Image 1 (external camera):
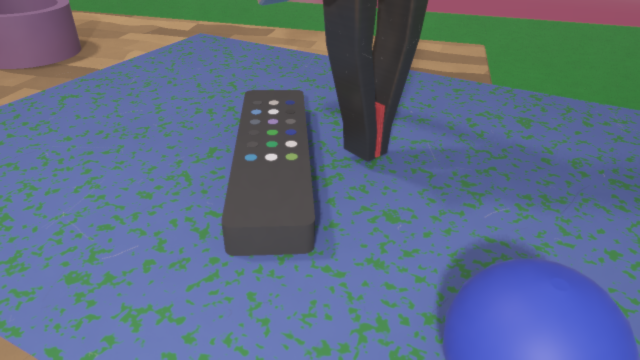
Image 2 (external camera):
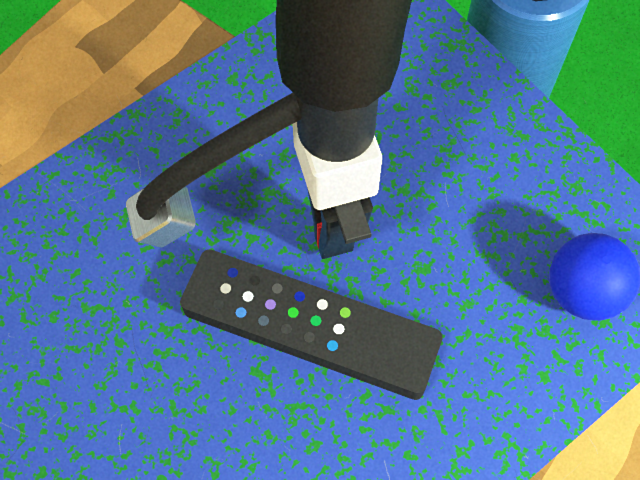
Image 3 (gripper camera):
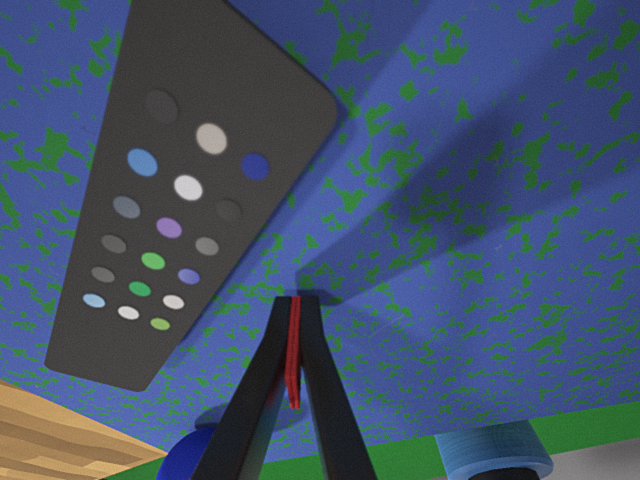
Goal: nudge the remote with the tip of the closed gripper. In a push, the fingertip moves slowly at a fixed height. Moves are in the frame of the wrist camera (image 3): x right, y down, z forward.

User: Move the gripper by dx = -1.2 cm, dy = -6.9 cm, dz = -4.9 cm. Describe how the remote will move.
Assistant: It slides, and turns counterclockwise by about 20° (seen from above).

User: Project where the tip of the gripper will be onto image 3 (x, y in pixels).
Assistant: [237, 106]

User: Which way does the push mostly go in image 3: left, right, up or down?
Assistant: up

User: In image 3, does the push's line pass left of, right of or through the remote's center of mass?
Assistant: Right of it

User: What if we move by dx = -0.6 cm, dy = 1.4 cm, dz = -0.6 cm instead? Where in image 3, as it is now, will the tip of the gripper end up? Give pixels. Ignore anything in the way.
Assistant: [282, 349]

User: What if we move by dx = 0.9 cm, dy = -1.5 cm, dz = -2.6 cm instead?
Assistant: [317, 290]
